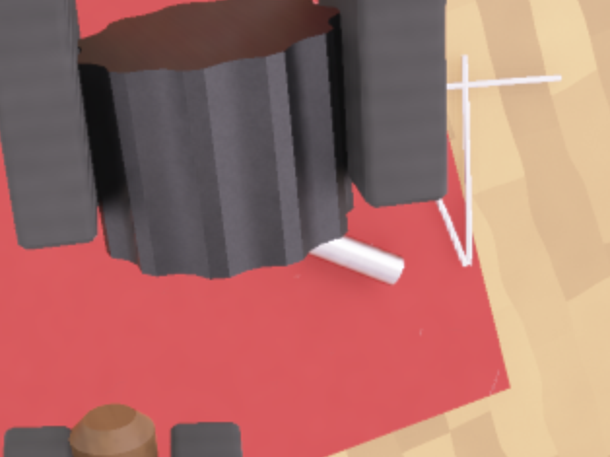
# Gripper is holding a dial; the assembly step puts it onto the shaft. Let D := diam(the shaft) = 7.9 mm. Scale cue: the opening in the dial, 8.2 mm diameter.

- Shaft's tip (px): (109, 417)
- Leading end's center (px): (227, 223)
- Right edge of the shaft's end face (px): (135, 414)
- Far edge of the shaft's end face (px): (109, 404)
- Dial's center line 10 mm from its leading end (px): (213, 111)
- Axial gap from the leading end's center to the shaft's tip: 16.4 mm
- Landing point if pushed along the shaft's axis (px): (242, 391)
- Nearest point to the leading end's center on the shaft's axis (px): (85, 248)
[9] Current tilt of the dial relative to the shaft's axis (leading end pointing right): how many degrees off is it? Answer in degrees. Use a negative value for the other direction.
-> +1.8
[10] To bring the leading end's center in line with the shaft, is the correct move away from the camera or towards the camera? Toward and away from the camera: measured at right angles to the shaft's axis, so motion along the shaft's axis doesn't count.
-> Towards
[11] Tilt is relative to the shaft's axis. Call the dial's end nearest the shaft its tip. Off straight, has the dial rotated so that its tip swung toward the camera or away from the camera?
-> Away from the camera
